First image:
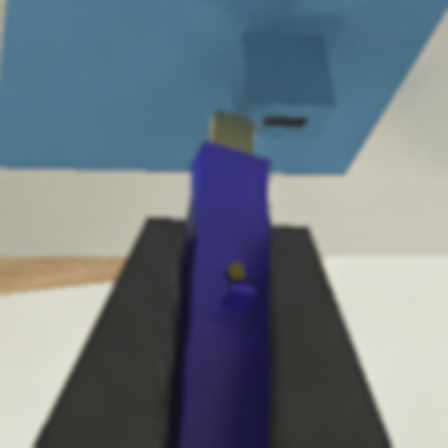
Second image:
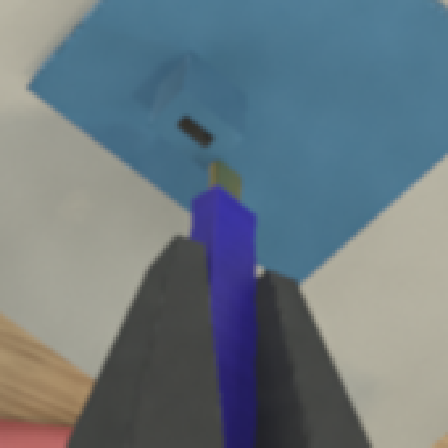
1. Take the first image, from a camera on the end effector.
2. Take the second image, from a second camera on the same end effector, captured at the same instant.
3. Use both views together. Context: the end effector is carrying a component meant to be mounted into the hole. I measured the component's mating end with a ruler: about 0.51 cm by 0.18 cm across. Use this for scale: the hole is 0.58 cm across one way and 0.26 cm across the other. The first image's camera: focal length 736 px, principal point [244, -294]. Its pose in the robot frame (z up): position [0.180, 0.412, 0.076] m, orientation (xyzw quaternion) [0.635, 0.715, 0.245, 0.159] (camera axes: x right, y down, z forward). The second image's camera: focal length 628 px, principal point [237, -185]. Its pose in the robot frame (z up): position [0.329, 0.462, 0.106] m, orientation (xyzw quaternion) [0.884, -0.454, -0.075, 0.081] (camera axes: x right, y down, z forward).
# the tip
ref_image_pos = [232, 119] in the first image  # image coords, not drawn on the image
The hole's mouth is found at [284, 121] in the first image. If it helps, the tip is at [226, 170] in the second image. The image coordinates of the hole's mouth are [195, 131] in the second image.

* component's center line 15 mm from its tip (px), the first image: [226, 252]
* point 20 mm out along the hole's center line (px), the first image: [310, 320]
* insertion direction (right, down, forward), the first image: [-0.08, -0.55, 0.83]
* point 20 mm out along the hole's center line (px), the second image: [173, 257]
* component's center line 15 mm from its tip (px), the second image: [220, 284]
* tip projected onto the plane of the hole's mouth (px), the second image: [226, 167]
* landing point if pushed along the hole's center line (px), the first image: [232, 113]
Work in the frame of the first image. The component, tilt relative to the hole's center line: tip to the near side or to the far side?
far side
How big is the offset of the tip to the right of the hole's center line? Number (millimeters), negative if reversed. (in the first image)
-6.3
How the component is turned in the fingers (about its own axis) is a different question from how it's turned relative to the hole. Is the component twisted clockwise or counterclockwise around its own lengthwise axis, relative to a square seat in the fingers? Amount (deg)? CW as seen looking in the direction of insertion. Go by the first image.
19° clockwise
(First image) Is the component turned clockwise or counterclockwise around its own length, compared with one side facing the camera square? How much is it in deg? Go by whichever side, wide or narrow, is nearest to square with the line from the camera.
Unclear from this view: probably between 32° clockwise and 3° counterclockwise. A closer look or another angle would help.
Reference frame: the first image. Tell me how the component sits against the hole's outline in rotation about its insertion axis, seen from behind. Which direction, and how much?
Clockwise, 8 degrees
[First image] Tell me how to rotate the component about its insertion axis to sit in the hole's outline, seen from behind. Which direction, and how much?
Counterclockwise, 8 degrees
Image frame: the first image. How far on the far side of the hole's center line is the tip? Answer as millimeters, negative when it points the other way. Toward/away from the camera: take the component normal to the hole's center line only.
-3.4
